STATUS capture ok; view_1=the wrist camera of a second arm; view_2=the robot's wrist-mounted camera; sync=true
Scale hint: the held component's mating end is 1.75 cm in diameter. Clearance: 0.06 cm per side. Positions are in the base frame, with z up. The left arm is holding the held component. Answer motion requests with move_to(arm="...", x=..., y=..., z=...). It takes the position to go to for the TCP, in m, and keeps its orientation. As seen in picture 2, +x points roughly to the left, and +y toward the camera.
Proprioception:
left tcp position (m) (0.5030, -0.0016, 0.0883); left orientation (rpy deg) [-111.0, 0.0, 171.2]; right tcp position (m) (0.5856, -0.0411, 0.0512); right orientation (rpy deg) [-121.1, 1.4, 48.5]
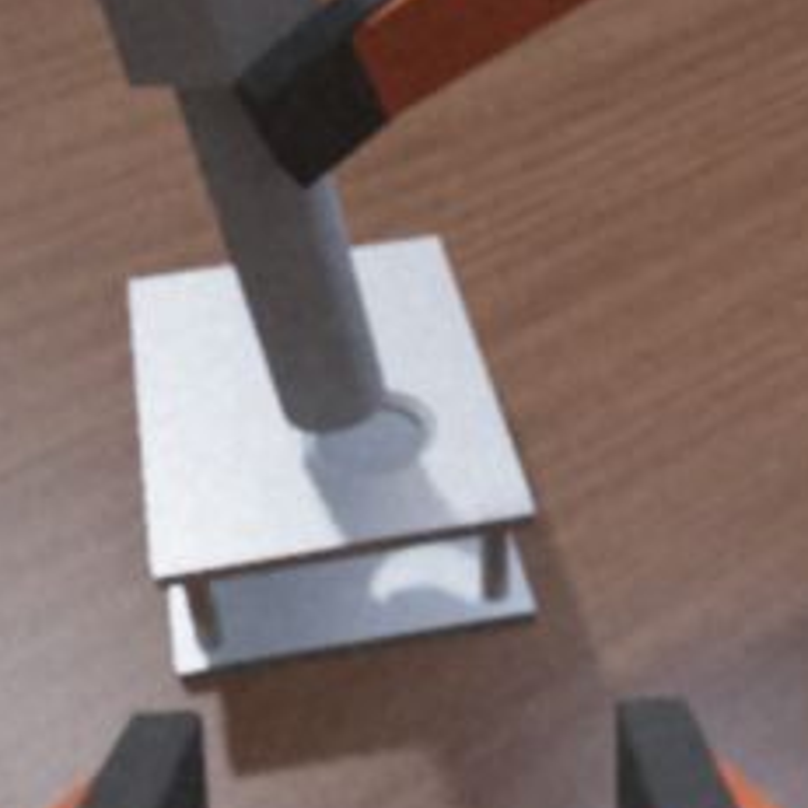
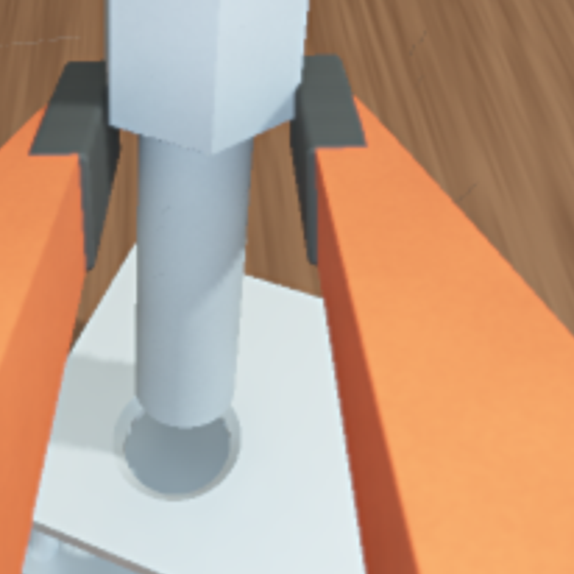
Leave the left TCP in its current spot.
move_to(arm="left", x=0.5030, y=-0.0016, z=0.0883)

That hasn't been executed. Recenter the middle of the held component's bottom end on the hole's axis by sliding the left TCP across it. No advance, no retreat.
move_to(arm="left", x=0.5054, y=0.0031, z=0.0883)

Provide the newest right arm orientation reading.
[-121.1, 1.4, 48.5]
